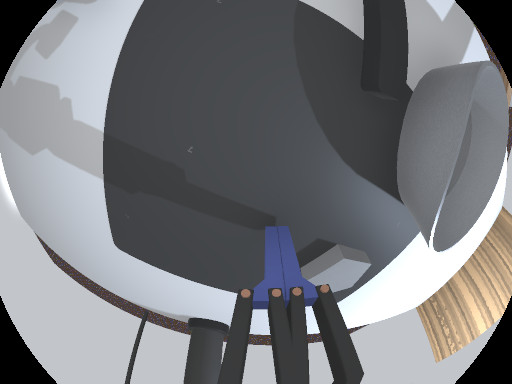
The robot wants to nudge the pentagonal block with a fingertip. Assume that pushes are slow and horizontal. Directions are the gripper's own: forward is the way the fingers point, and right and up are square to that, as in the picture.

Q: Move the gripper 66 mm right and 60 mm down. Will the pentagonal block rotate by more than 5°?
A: No.

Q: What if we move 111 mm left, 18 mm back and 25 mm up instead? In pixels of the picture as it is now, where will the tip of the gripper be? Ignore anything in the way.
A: [122, 216]

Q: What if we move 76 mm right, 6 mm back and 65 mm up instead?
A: [394, 158]

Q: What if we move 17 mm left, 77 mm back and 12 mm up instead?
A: [251, 338]

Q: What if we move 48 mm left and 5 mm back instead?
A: [210, 236]
